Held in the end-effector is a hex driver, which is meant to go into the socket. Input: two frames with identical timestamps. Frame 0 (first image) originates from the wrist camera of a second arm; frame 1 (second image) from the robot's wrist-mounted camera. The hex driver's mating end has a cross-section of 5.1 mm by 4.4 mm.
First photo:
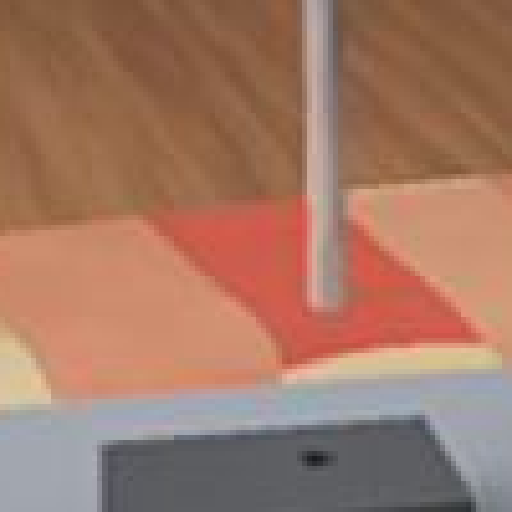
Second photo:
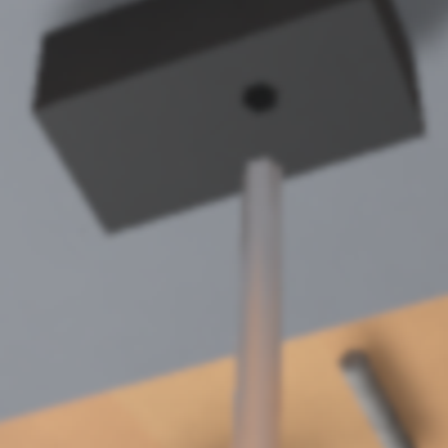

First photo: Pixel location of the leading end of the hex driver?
(327, 304)

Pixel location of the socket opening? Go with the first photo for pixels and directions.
(318, 458)

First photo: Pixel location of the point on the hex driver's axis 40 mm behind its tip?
(323, 25)

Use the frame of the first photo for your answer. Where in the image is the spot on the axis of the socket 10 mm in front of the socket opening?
(320, 396)

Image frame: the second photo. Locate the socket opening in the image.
(260, 97)

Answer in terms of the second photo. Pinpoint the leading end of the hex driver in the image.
(263, 172)

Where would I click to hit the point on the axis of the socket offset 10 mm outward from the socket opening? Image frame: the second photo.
(261, 142)

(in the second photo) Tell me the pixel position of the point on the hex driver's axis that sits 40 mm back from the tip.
(257, 399)

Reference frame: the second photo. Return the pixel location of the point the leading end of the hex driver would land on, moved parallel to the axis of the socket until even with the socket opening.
(260, 69)

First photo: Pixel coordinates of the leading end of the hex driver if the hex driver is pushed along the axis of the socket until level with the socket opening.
(322, 442)

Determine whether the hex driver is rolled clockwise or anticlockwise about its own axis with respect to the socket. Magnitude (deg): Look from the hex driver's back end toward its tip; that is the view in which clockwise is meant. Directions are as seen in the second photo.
Unclear from this view: somewhere between 19.0 degrees clockwise and 16.0 degrees anticlockwise. A closer look or another angle would help.

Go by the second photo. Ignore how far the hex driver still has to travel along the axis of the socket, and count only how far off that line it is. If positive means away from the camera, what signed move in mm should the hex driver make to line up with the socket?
+4.7 mm

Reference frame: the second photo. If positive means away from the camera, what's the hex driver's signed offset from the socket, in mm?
-4.7 mm

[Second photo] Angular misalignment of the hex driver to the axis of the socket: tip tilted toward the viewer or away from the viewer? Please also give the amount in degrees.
Away, 1.8 degrees

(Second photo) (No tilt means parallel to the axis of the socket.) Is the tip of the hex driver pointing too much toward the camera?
No

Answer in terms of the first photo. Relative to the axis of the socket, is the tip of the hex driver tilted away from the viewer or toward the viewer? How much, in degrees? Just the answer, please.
Toward, 2.0 degrees

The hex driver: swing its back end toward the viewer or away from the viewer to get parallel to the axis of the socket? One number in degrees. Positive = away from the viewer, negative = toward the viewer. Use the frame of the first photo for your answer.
-2.0
